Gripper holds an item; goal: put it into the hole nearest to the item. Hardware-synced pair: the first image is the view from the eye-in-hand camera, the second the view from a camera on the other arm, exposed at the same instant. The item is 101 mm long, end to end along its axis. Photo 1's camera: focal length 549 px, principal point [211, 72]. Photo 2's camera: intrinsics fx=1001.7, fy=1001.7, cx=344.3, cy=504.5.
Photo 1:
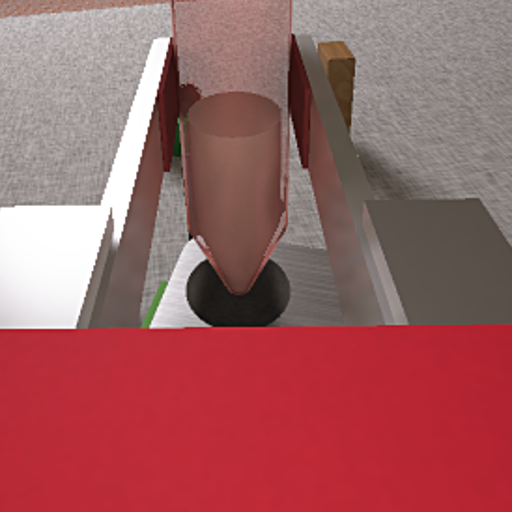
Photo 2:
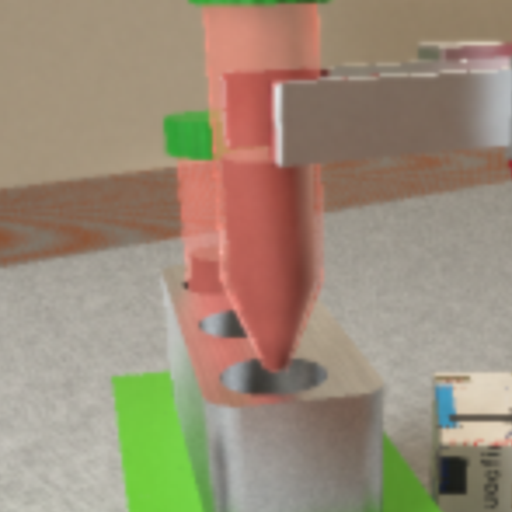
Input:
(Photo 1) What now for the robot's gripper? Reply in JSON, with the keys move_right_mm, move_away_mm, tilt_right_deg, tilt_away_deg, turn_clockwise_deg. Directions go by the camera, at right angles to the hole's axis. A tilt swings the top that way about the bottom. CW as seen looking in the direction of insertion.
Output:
{"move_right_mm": -0.3, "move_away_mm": 1.1, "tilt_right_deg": 0, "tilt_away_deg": 0, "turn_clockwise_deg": 0}
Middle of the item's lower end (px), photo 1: [238, 285]
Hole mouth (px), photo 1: [237, 287]
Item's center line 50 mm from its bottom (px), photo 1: [234, 134]
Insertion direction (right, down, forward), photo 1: [0.04, 0.91, 0.42]
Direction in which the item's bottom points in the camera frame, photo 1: [0.04, 0.91, 0.42]
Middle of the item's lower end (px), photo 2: [276, 367]
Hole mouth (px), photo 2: [273, 375]
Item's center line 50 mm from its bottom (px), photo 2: [268, 179]
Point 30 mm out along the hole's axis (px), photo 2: [268, 267]
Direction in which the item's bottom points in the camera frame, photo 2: [0.01, 0.88, 0.47]
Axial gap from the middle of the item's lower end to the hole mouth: 1.9 mm
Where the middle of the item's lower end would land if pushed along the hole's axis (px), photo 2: [277, 374]
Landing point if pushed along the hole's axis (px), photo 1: [239, 290]
